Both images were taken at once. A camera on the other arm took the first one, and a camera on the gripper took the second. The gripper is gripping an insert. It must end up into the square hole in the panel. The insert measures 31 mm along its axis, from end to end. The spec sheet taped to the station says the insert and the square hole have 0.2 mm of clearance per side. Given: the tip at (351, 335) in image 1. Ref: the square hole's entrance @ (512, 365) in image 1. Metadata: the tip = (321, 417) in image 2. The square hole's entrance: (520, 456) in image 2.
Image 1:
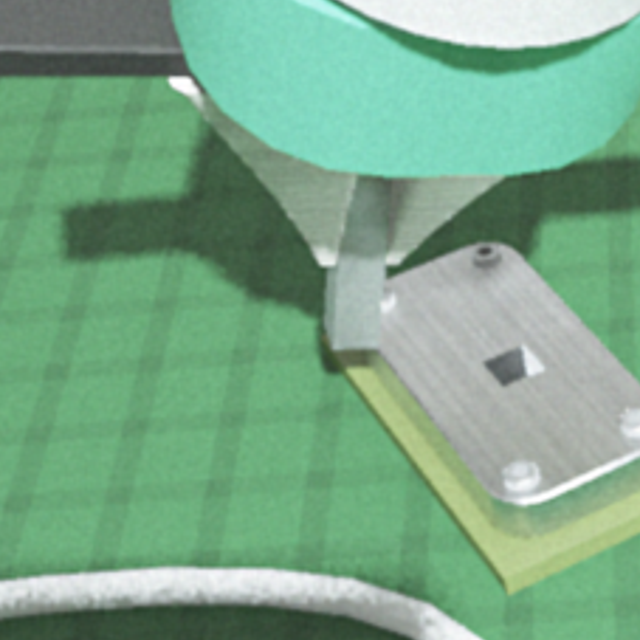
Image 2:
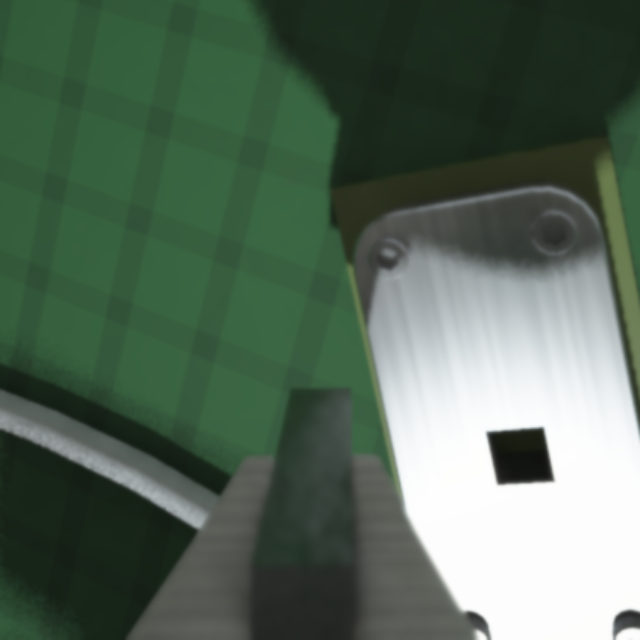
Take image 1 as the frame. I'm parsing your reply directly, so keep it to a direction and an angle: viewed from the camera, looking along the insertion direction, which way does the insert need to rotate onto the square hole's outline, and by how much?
counterclockwise 12°

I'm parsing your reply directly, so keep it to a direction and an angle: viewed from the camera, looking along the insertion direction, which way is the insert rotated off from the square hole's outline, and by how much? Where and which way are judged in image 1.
clockwise 12°

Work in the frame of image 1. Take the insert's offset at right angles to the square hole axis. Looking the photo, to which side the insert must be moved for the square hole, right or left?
Right

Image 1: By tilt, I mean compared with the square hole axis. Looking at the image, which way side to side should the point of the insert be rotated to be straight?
Right

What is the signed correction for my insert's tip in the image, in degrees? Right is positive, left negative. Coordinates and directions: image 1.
15°

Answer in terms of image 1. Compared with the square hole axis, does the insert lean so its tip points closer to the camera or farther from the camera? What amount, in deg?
Closer, 5°

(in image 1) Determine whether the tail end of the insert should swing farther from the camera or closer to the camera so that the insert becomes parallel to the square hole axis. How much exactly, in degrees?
Closer, 5°
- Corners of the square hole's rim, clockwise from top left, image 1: (481, 362), (522, 344), (544, 369), (502, 387)
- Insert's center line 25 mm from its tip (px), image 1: (361, 195)
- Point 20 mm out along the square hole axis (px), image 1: (495, 266)
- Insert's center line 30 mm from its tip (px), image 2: (302, 605)
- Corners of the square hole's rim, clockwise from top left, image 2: (484, 430), (545, 425), (556, 483), (495, 486)
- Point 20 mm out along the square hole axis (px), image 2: (519, 572)
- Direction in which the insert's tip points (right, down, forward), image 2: [-0.02, -0.06, 1.00]
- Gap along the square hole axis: 8.8 mm
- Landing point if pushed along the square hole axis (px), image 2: (341, 384)
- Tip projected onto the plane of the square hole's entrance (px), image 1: (362, 378)

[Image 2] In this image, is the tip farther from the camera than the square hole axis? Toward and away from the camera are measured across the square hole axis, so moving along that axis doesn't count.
No
